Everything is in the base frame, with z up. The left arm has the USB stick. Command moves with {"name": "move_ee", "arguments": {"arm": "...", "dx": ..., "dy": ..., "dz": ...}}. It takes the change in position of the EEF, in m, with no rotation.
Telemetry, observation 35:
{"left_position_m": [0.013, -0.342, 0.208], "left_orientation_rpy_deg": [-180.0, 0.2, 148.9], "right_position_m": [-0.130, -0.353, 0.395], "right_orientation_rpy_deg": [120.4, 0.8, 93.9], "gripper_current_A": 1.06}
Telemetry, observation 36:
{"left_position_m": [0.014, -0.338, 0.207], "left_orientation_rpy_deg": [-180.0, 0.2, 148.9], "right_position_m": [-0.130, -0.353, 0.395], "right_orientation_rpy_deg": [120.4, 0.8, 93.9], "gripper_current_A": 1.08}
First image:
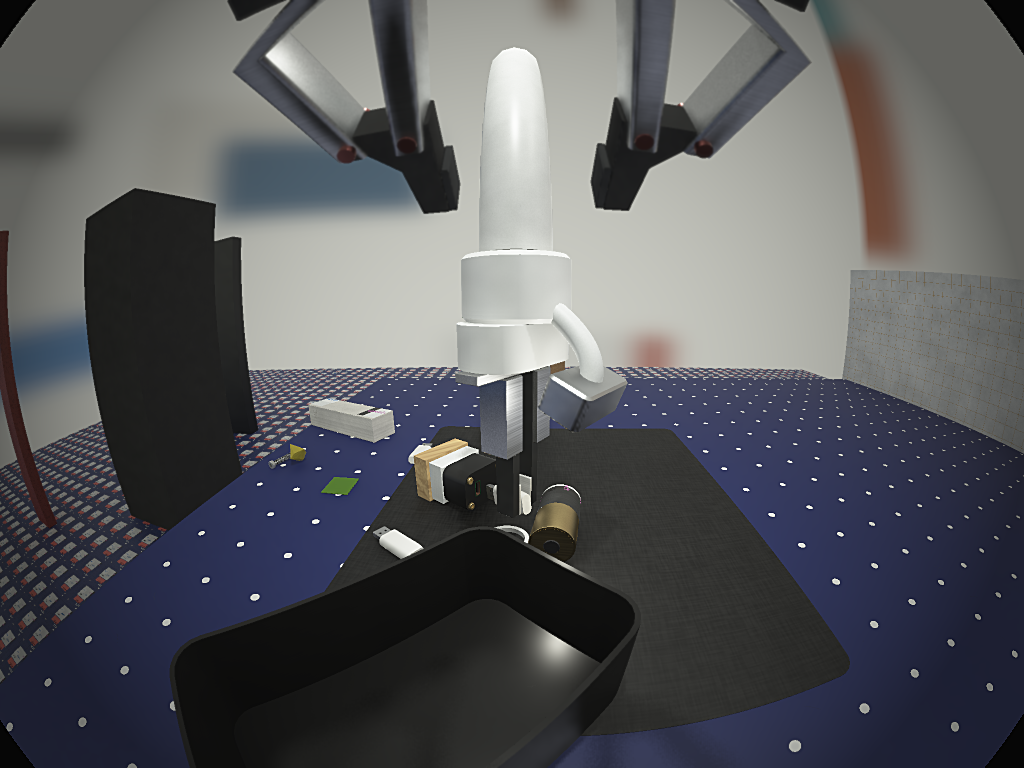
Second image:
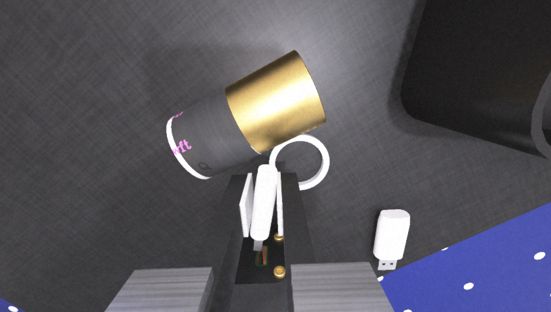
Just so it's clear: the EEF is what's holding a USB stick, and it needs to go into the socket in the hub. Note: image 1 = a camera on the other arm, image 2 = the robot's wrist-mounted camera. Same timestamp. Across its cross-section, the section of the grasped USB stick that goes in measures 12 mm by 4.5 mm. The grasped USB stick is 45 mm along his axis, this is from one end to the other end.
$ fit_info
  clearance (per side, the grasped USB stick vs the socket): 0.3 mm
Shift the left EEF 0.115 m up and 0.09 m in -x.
{"name": "move_ee", "arguments": {"arm": "left", "dx": -0.090, "dy": 0.000, "dz": 0.115}}
